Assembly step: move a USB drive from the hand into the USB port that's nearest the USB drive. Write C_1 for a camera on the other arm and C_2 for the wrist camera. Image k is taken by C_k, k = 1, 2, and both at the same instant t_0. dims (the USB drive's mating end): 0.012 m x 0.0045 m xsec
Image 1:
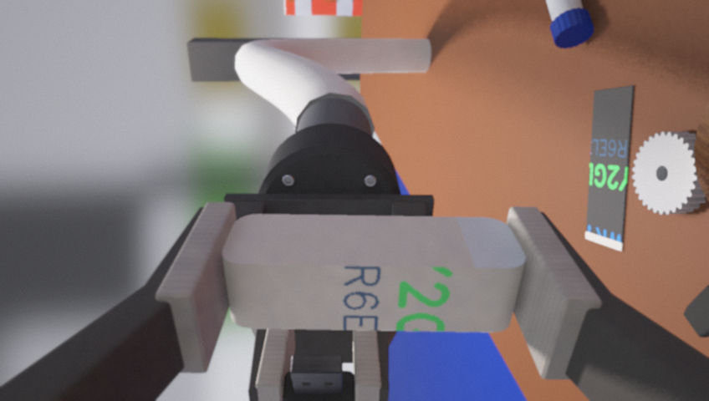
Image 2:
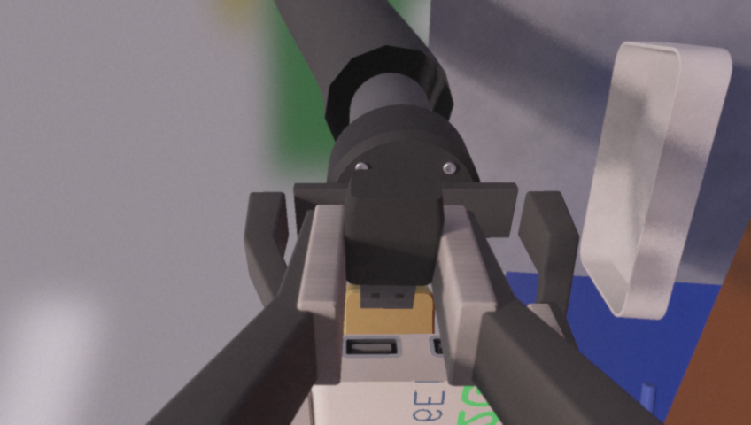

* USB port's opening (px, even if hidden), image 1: x=300, y=315
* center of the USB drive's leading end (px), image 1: x=316, y=363
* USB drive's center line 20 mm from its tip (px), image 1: x=320, y=398
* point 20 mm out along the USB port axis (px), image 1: x=303, y=379
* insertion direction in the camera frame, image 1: [0.01, -0.87, -0.49]
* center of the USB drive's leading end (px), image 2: x=386, y=300
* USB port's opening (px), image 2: x=371, y=346
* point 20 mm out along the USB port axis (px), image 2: x=372, y=283
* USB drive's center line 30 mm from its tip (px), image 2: x=393, y=213
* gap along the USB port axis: 14.9 mm
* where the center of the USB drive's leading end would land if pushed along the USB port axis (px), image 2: x=384, y=347
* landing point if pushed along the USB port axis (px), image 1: x=315, y=315
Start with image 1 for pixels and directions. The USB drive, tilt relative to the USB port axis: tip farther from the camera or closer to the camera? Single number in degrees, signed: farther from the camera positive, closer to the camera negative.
-16.2
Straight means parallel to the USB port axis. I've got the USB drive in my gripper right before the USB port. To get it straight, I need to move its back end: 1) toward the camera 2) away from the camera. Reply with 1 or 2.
1
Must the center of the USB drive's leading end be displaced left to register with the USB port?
yes
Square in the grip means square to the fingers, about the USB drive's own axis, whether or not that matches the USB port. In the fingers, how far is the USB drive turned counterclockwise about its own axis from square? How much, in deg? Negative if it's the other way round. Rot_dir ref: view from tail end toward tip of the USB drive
-0.1
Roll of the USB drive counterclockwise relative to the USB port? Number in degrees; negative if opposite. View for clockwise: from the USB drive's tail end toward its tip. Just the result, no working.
-1.0
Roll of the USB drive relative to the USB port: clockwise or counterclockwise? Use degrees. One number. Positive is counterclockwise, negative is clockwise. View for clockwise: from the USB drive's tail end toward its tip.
-1.0
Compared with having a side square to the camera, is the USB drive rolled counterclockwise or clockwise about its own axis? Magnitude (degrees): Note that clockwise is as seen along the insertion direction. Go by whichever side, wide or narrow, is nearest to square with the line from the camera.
counterclockwise, 8.1°
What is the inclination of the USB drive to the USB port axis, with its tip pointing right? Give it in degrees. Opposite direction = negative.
-2.3
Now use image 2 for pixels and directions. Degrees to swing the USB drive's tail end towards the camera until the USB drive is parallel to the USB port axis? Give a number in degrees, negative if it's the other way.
-16.3
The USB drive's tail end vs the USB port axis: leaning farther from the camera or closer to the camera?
closer
